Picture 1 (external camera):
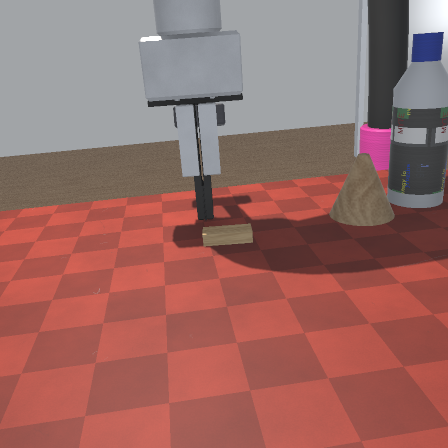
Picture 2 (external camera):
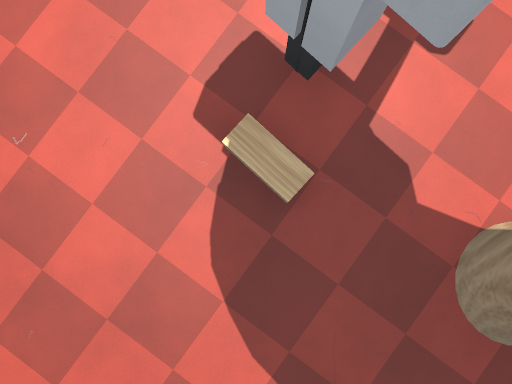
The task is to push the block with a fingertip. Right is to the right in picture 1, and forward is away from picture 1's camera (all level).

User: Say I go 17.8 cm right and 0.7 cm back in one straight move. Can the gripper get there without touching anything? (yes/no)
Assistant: no
